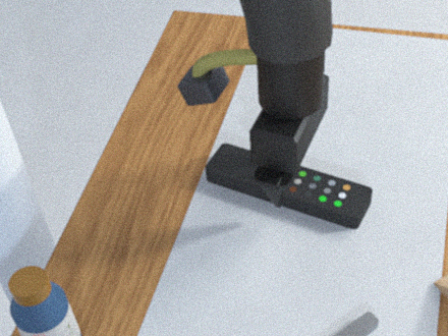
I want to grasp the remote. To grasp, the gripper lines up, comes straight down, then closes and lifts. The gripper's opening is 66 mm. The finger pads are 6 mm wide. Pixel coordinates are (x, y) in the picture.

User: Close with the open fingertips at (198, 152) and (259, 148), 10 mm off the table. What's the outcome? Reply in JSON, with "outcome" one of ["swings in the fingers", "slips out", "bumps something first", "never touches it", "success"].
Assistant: {"outcome": "slips out"}
